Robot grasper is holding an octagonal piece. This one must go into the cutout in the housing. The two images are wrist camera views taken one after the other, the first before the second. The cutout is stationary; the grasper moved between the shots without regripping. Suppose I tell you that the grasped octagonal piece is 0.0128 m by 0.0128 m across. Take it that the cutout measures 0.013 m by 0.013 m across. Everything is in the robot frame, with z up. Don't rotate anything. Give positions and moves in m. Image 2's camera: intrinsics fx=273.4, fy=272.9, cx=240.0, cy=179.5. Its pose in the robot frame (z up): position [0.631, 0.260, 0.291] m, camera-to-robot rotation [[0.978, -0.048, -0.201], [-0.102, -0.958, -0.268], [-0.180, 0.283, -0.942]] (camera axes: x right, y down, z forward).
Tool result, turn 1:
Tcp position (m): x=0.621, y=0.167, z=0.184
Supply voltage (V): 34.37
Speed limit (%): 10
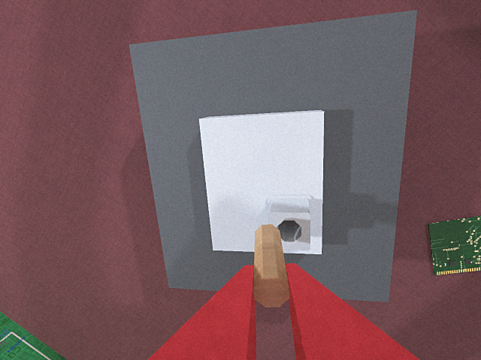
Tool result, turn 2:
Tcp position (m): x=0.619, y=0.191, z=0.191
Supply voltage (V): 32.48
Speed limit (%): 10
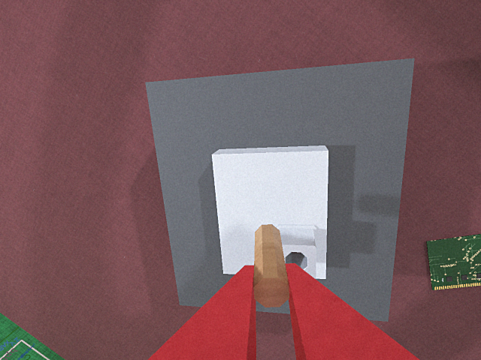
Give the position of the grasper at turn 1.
x=0.621, y=0.167, z=0.184
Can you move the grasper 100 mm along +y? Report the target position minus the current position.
x=0.000, y=0.100, z=0.000
